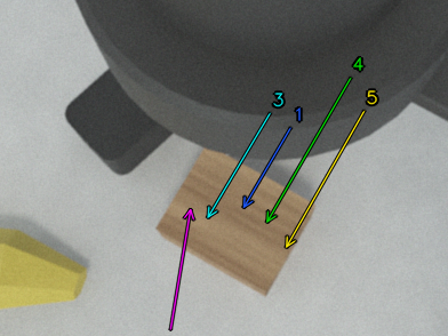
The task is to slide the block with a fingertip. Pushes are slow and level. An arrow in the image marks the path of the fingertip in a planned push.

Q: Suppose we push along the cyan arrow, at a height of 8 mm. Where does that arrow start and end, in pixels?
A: From (270, 113) to (208, 216)

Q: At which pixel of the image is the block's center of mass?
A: (236, 222)

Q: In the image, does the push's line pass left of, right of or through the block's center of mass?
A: Left of it

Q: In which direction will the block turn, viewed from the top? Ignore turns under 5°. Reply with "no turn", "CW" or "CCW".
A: CCW
